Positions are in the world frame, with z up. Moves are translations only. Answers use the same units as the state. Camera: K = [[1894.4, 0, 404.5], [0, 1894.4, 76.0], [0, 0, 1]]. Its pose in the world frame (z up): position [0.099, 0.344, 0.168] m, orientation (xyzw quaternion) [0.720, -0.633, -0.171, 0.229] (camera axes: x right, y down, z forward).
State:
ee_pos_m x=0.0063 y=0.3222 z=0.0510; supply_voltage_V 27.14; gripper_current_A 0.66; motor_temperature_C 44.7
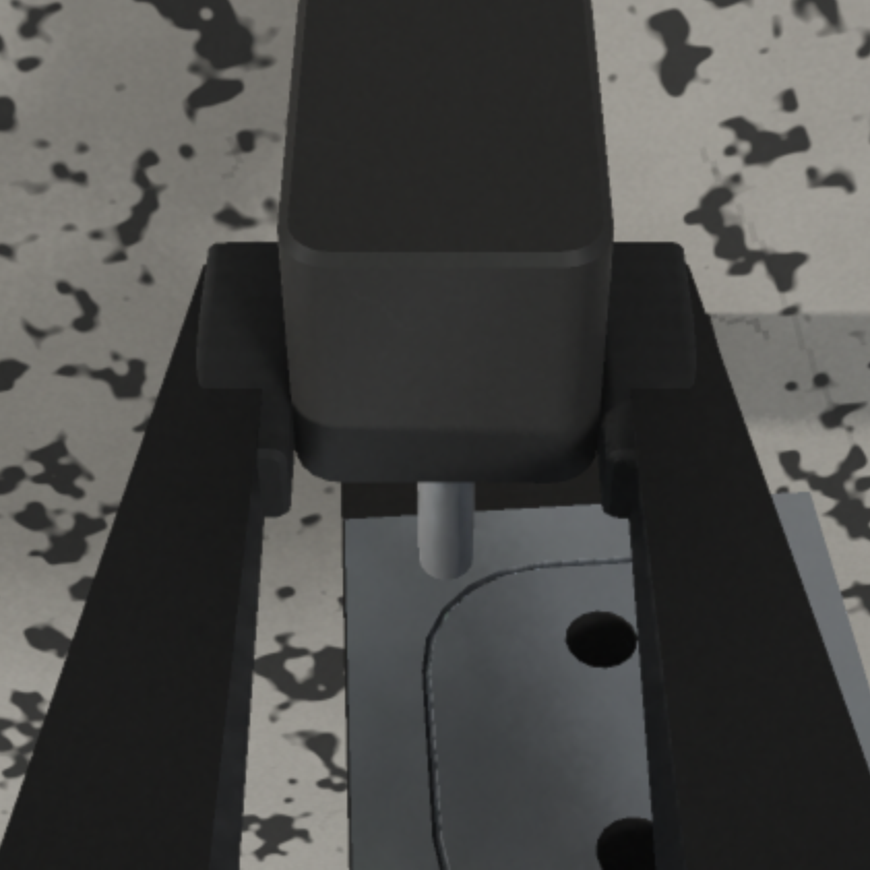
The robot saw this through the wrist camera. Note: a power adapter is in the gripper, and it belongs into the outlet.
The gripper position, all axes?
x=0.0063 y=0.3222 z=0.0510
